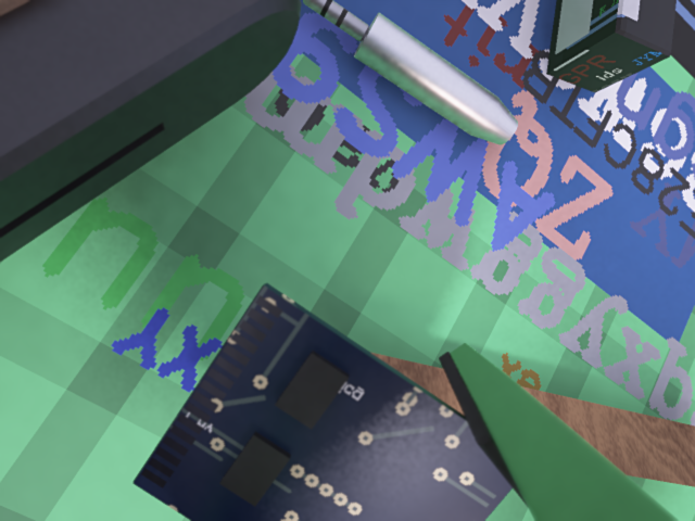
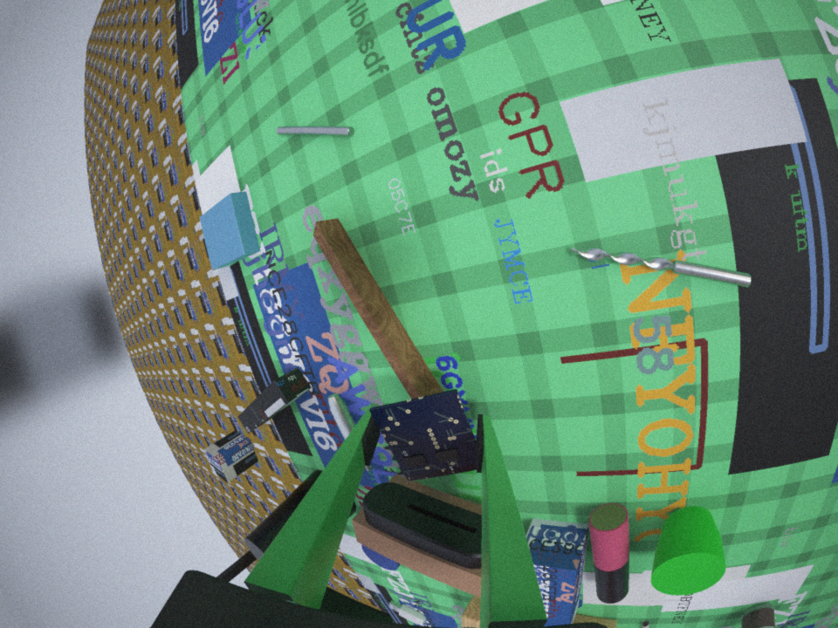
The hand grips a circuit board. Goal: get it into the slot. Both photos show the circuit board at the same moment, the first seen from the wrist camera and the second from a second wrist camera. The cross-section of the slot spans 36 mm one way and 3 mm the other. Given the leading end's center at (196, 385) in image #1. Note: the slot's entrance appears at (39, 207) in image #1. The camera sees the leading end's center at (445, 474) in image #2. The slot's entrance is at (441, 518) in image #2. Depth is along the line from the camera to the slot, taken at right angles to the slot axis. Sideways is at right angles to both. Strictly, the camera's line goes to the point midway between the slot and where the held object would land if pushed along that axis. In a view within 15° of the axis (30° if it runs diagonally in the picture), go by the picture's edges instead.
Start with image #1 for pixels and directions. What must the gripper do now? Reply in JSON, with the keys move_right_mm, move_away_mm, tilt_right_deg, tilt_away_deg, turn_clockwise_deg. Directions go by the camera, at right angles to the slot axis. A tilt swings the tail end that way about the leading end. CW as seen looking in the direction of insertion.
{"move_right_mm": 0.3, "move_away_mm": -2.3, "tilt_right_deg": -13, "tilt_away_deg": 13, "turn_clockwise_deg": 23}
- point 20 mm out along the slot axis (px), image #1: (151, 332)
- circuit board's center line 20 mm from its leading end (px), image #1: (319, 465)
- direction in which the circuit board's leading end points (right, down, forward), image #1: [-0.83, -0.56, -0.04]
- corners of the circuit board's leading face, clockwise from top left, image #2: (408, 478), (485, 465), (485, 468), (408, 481)
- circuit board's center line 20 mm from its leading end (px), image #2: (431, 442)
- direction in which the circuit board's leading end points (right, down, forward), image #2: [0.34, 0.88, 0.34]
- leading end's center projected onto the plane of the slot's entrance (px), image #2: (444, 515)
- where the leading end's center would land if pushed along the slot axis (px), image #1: (40, 213)

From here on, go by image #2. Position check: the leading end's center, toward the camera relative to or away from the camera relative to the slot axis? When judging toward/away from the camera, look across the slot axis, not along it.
away

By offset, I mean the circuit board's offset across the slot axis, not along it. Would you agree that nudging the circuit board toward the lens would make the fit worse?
No
